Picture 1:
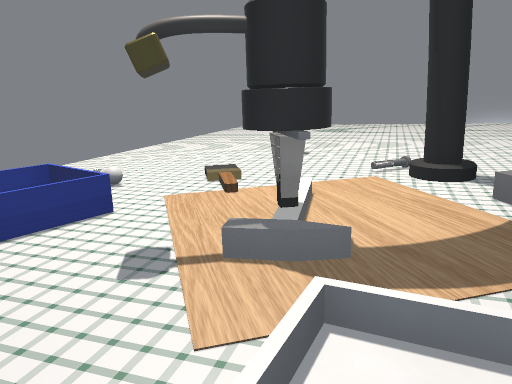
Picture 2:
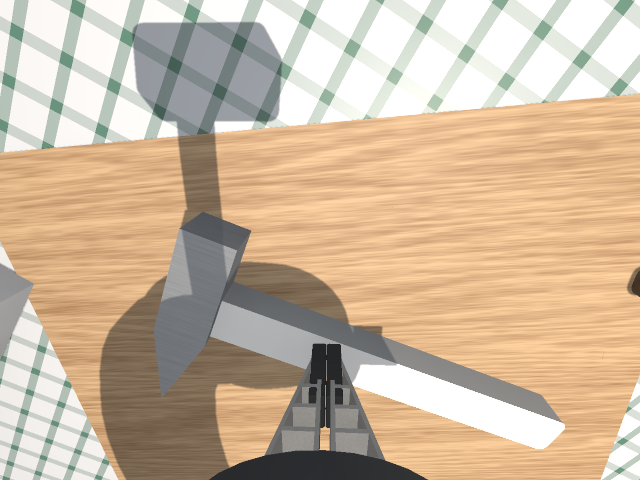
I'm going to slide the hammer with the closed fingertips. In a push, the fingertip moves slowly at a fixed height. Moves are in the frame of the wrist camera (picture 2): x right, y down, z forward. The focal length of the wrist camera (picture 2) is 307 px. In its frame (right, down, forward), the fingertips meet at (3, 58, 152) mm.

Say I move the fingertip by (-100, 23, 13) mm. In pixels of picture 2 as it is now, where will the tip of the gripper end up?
(139, 391)

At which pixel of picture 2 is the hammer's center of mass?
(223, 307)

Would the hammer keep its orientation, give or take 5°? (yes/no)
no

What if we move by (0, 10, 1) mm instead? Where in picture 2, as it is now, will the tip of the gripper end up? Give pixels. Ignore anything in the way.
(326, 375)

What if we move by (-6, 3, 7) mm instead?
(314, 358)
